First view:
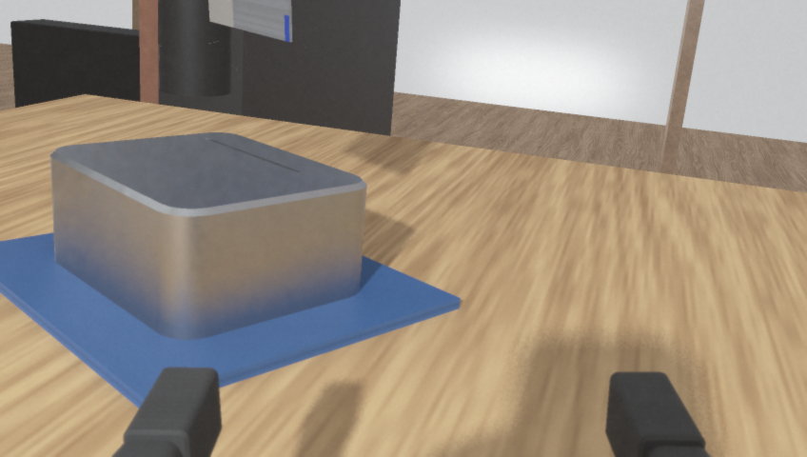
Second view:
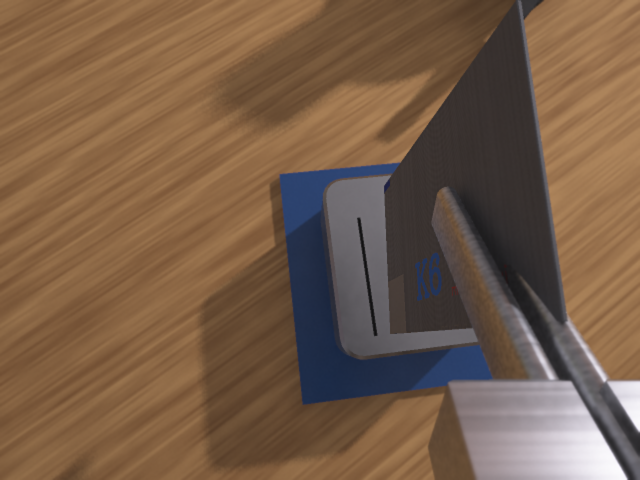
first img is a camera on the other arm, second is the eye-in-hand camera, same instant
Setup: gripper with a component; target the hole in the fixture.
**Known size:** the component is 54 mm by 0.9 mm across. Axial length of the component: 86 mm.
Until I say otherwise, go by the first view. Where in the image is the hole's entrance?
[249, 154]
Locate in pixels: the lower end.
[248, 31]
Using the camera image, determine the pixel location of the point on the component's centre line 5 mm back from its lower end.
[247, 15]
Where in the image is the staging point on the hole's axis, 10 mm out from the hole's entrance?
[250, 124]
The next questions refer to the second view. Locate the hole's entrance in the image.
[366, 274]
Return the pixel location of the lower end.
[388, 256]
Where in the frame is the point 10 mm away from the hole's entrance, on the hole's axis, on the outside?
[370, 271]
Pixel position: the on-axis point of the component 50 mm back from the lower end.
[445, 214]
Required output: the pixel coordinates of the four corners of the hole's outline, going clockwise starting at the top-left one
[357, 219], [360, 218], [377, 334], [373, 334]
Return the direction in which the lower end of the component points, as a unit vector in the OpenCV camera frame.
[-0.12, 0.24, 0.96]
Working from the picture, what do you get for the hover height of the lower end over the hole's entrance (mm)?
40.7 mm
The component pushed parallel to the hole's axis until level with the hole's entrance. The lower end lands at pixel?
[370, 274]
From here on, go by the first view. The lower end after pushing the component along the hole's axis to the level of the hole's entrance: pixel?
[245, 154]
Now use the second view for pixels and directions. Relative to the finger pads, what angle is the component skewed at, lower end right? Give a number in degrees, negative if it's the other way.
-6
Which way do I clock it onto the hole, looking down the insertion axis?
Counterclockwise
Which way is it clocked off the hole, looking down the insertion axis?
Clockwise
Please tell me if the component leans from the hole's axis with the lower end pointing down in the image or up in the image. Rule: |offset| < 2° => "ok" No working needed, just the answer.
ok
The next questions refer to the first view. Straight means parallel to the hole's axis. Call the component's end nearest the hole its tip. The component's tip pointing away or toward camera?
away
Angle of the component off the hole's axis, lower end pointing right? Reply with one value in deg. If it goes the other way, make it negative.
4
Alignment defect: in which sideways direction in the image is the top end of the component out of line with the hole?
Left
